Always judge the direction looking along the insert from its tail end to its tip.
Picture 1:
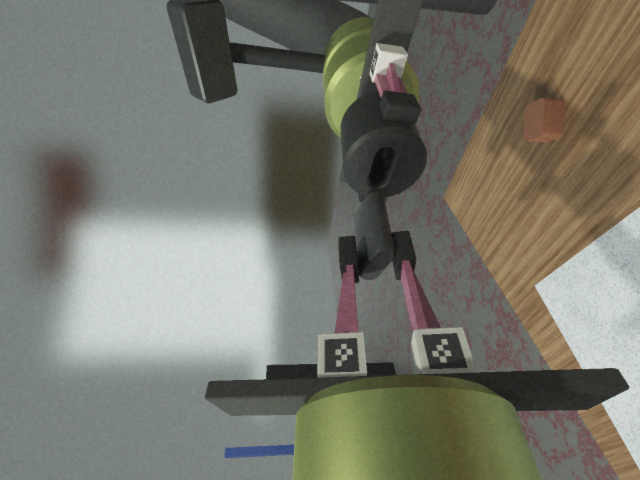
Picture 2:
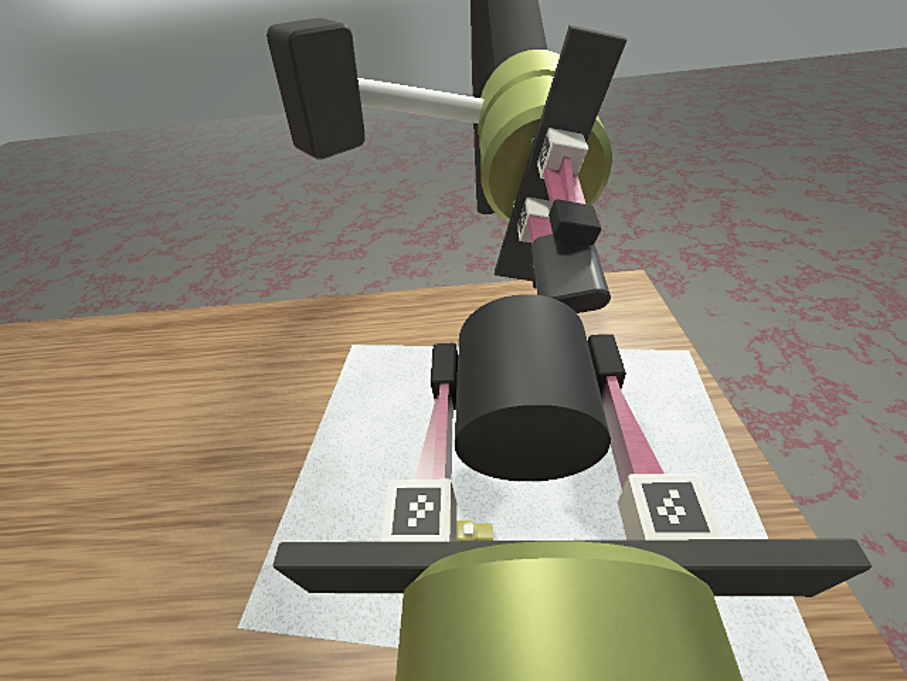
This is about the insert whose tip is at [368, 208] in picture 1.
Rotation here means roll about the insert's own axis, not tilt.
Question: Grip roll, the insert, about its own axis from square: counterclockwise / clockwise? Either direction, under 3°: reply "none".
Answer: Clockwise
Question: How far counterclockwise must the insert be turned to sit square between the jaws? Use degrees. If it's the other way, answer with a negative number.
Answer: 27
